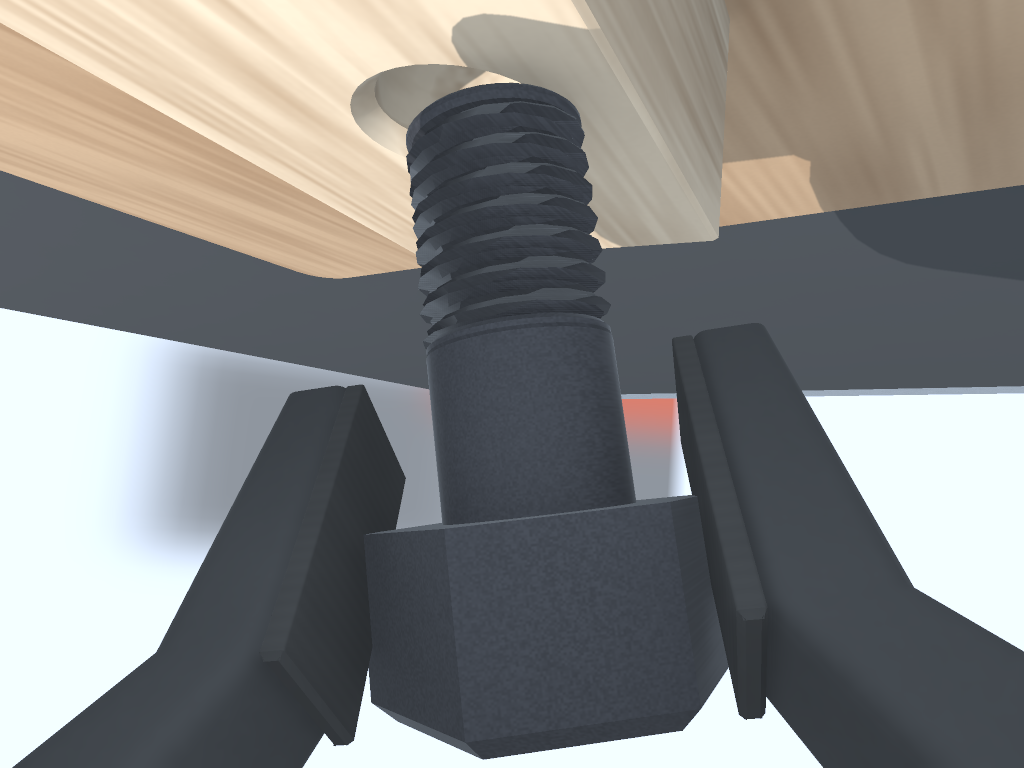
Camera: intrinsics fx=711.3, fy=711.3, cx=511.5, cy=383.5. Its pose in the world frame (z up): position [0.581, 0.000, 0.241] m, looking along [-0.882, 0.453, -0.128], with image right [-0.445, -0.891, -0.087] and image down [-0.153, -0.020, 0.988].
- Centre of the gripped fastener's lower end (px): (493, 131)
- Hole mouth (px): (458, 125)
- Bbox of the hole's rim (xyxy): [372, 78, 543, 163]
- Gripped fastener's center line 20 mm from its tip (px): (520, 353)
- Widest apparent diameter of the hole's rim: 173 px
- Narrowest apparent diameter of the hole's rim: 82 px
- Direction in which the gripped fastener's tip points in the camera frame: [-0.12, -0.98, 0.16]
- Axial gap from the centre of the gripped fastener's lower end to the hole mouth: 0.30 cm
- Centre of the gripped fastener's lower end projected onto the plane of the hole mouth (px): (496, 99)
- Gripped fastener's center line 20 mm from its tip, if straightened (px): (471, 355)
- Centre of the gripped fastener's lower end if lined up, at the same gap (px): (455, 155)
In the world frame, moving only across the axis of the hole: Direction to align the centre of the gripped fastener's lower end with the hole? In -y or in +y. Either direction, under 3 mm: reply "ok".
+y
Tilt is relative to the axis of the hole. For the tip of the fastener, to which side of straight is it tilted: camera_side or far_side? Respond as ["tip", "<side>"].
["tip", "far_side"]
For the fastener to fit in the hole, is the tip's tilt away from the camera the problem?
Yes
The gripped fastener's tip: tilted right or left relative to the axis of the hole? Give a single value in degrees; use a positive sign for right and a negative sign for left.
-11
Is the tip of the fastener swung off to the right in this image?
No.
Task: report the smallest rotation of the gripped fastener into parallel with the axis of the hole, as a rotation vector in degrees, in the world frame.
[-11, 3, 0]
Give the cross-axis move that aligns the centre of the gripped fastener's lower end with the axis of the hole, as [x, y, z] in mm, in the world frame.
[-3.1, 5.7, 0.0]
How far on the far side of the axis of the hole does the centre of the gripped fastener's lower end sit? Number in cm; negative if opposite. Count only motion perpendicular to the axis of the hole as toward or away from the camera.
-0.57
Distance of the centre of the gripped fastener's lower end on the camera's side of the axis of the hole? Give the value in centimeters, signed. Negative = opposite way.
0.57
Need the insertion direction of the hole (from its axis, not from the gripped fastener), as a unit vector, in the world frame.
[0.00, 0.00, -1.00]
